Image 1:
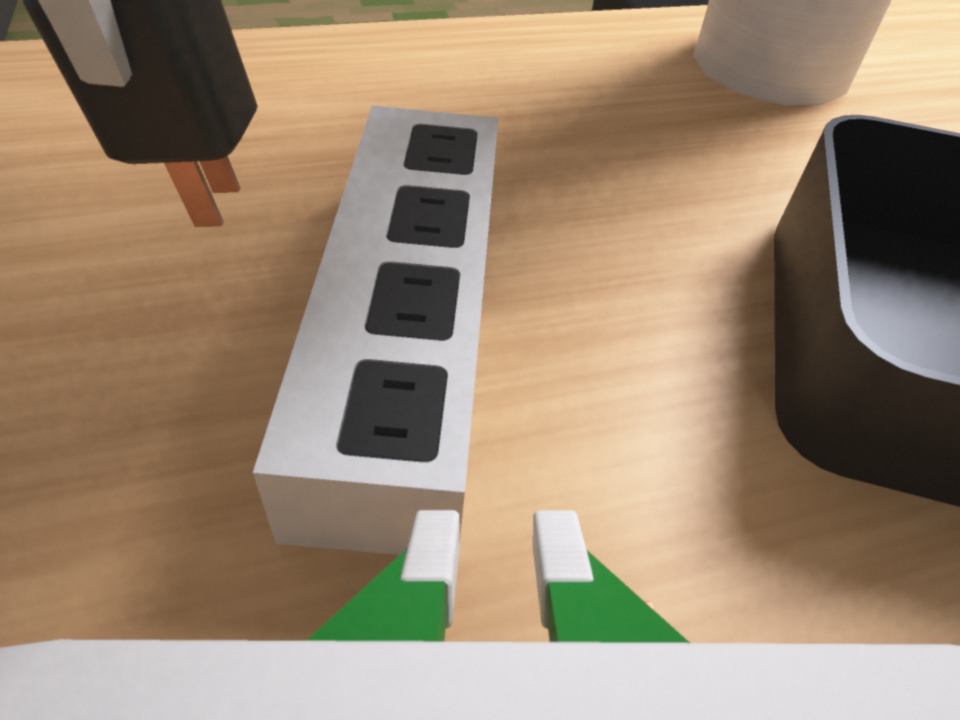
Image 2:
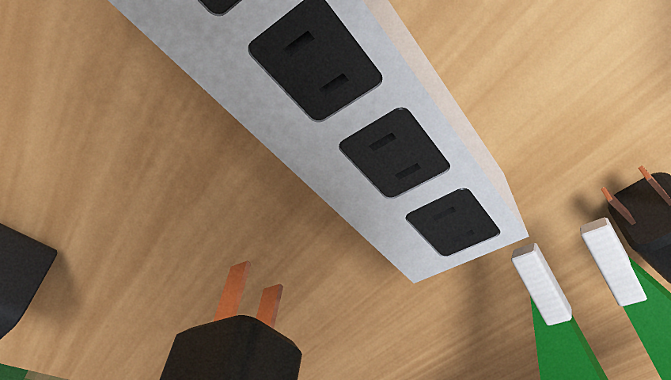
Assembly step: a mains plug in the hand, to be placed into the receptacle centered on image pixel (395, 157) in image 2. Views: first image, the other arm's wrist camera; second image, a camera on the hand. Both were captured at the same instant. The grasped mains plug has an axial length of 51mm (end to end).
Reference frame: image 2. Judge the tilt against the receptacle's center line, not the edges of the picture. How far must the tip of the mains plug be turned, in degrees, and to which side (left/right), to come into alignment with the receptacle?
7 degrees, left
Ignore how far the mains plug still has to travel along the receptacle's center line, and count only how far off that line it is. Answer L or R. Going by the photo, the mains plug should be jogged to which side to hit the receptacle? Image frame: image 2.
R
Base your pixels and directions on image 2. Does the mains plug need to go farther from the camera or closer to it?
Closer to the camera, by 25.9 mm.
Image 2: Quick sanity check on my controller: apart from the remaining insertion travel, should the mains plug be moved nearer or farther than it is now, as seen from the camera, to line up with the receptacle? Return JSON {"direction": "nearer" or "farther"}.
{"direction": "nearer"}
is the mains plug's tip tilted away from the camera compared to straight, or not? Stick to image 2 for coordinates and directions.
no
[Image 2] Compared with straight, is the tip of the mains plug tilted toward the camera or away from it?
The tip is tilted 6° toward the camera.
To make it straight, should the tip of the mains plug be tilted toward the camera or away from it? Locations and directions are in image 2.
The tip should be tilted 6° away from the camera.
